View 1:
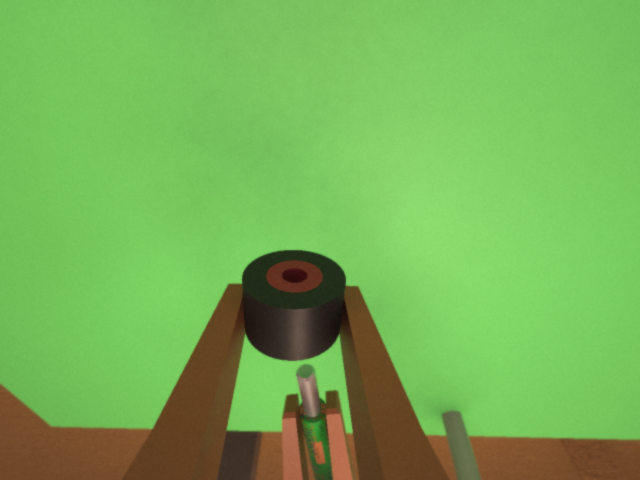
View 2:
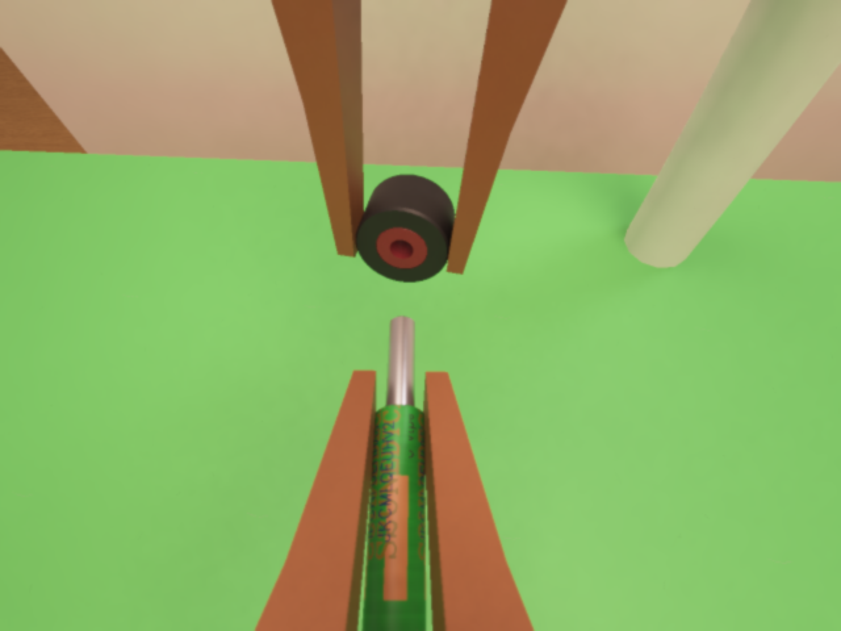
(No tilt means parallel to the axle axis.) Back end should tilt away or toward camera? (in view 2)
toward

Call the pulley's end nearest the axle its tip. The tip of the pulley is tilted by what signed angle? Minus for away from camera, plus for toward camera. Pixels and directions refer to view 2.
+6°

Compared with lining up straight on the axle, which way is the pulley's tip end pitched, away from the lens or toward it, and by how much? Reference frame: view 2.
Toward the lens, 6°

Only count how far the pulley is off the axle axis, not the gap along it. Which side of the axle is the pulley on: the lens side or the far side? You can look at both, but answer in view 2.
the lens side

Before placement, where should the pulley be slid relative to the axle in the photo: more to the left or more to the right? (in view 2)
It should be slid more to the right.

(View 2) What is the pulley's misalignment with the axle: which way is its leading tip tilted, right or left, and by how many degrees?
Left, 9 degrees

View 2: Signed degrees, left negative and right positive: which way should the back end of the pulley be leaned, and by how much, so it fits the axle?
-9°
